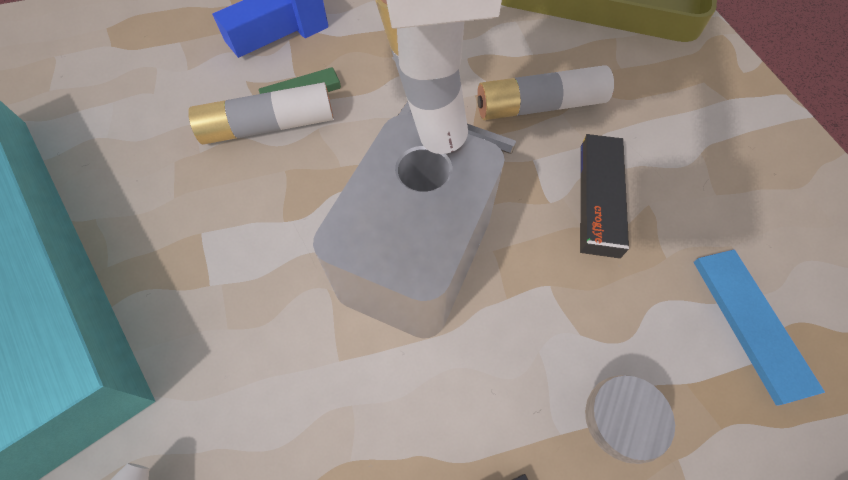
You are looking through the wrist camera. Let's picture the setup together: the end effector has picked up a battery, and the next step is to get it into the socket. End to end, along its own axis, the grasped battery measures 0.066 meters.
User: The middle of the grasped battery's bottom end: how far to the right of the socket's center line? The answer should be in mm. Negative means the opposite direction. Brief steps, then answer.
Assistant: Tip at (443, 133), socket at (423, 168)
Gap along the axis ≈ 1.8 mm
Pushed straight in, it lands at (443, 136)
Its miss has a component of 19.1 px right
Scale that way ≈ 2.67 px/mm
Offset = 19.1 / 2.67 = 7.2 mm
=> +7.2
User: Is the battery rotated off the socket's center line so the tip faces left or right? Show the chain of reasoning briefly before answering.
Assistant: Tip at (443, 133)
20 mm back along its center line: (435, 99)
If it were straight, that would be at (445, 93)
The difference has a component of 10.0 px left
At about 2.95 px/mm, that's 10.0 / 2.95 = 3.4 mm
Its top leans asin(3.4 / 20) = 10° that way, so its tip points right
=> Right
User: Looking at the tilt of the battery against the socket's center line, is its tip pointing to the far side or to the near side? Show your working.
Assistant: Tip at (443, 133)
20 mm back along its center line: (435, 99)
If it were straight, that would be at (445, 93)
The difference has a component of 4.8 px to the near side
At about 2.18 px/mm, that's 4.8 / 2.18 = 2.2 mm
Its top leans asin(2.2 / 20) = 6° that way, so its tip points to the far side
=> Far side
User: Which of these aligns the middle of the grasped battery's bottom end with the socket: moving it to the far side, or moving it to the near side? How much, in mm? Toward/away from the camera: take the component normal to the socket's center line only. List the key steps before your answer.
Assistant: Tip at (443, 133), socket at (423, 168)
Gap along the axis ≈ 1.8 mm
Pushed straight in, it lands at (443, 136)
Its miss has a component of 32.0 px to the far side
Scale that way ≈ 2.12 px/mm
Offset = 32.0 / 2.12 = 15.1 mm
=> 15.1 mm to the near side
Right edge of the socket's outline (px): (449, 168)
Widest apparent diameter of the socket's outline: 52 px
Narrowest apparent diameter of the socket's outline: 42 px
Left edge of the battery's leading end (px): (420, 135)
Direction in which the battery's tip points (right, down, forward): [0.18, 0.36, 0.91]
